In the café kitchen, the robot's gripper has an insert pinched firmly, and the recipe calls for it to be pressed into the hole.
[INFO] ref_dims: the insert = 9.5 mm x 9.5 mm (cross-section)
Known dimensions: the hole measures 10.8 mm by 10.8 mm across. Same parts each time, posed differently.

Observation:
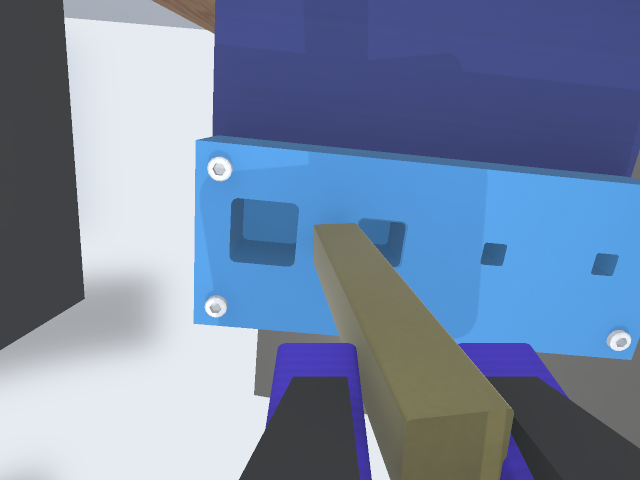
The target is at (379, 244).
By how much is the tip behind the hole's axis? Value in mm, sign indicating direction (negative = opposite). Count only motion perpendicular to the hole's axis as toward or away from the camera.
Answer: -4.4

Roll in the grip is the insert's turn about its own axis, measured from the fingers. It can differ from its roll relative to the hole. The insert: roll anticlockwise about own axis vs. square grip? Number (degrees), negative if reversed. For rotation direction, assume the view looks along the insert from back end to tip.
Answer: 0
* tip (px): (335, 244)
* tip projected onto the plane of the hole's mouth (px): (334, 239)

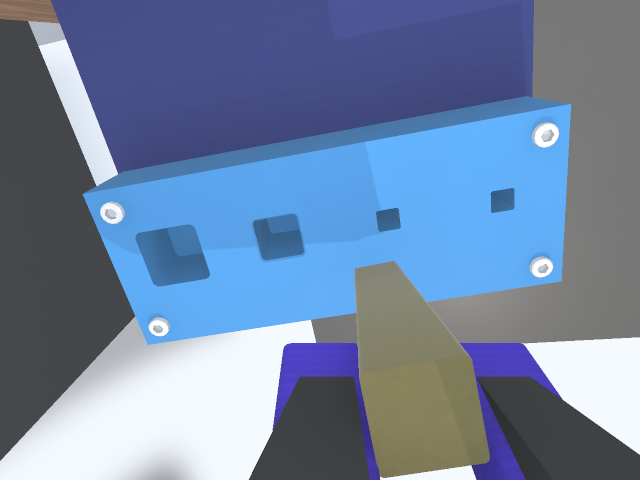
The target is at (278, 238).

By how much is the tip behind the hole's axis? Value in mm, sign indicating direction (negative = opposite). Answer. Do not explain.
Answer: 7.5

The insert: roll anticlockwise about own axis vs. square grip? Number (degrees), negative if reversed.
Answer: 12
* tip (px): (378, 284)
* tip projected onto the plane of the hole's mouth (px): (373, 264)

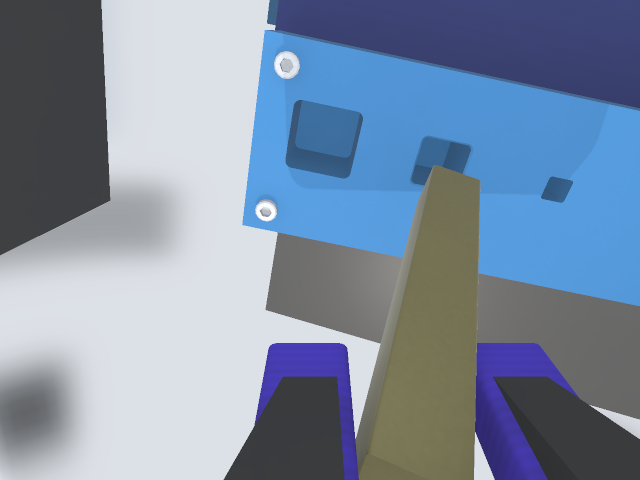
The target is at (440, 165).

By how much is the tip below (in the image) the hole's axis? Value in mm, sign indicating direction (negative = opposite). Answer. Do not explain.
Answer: 2.3

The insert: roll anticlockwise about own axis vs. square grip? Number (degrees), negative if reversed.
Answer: -13
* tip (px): (447, 192)
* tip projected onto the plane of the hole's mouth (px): (437, 175)

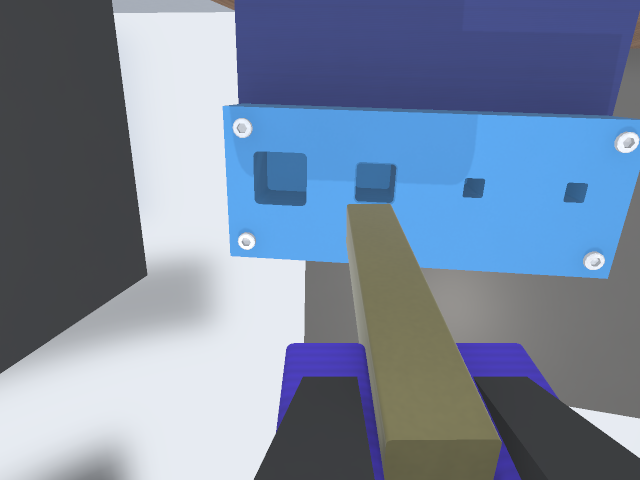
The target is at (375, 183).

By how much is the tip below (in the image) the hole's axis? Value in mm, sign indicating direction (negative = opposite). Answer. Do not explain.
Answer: 2.9

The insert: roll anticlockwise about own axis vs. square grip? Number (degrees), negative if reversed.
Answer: 0
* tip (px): (368, 224)
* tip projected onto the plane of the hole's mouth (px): (366, 193)

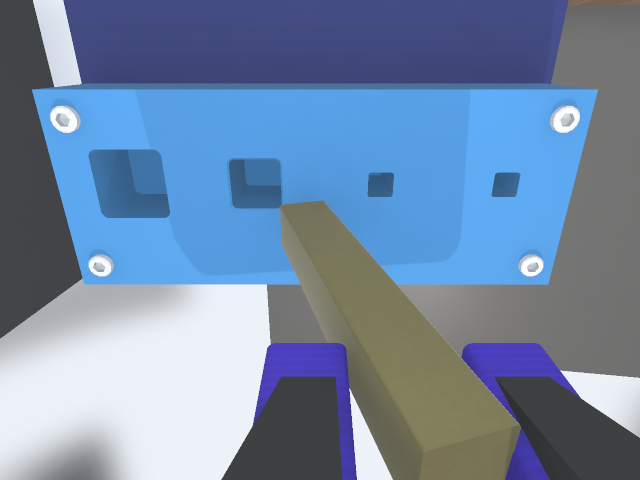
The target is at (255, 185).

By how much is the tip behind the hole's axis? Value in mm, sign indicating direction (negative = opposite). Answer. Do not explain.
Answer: 3.8

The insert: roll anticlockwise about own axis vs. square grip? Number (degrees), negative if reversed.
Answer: 0
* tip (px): (302, 223)
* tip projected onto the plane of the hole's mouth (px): (303, 216)
